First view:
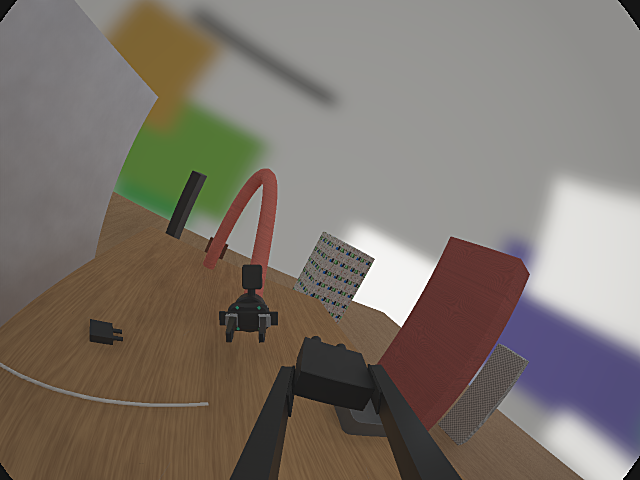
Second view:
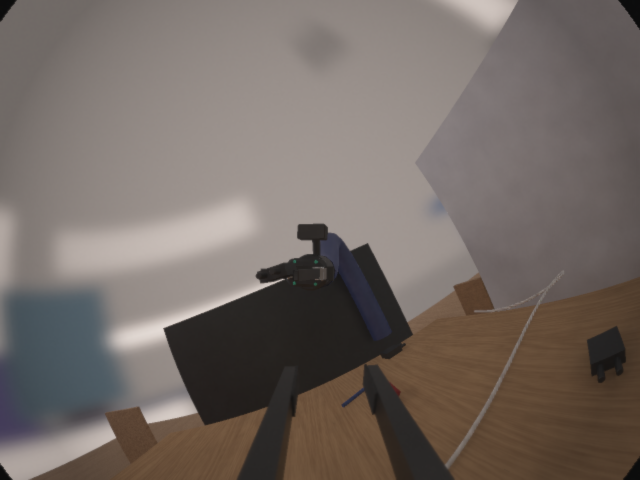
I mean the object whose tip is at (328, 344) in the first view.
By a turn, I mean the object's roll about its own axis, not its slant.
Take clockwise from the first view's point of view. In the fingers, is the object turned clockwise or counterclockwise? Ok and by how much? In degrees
clockwise, 19 deg
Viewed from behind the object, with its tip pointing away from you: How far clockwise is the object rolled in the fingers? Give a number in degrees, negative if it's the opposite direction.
19
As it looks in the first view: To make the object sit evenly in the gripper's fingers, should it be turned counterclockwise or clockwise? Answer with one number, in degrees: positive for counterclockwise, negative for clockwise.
19
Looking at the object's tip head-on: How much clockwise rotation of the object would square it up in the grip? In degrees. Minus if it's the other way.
19
